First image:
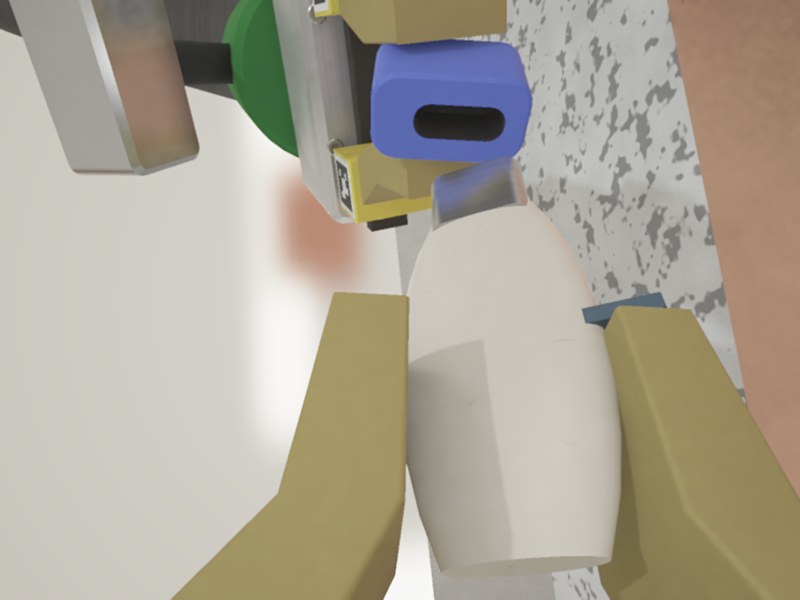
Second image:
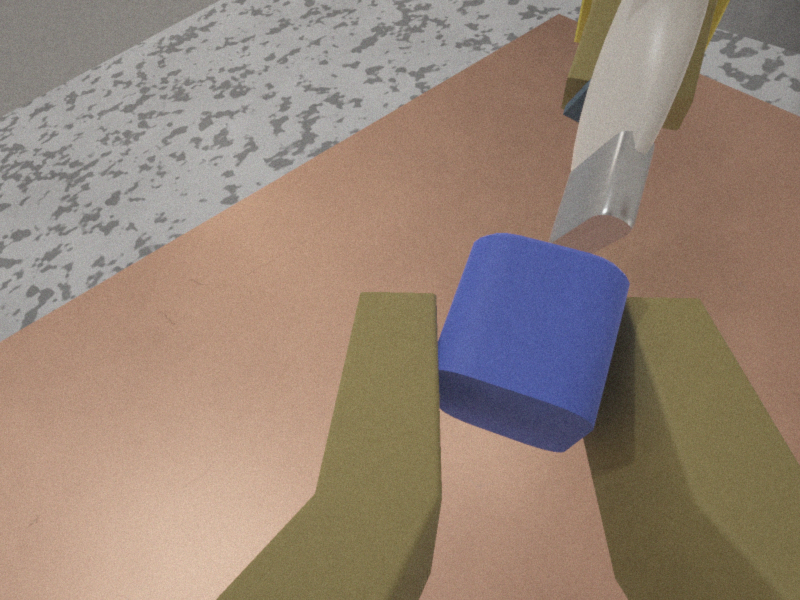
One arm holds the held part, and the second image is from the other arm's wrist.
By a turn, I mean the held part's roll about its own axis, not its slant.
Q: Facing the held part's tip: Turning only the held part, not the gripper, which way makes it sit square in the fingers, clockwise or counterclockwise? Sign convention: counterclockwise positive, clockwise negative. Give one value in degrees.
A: 24

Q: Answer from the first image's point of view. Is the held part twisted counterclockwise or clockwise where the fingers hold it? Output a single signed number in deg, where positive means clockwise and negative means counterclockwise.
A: -24

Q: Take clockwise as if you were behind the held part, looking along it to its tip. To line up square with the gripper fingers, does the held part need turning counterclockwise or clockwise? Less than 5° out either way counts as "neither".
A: clockwise

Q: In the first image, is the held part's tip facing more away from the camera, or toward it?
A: away
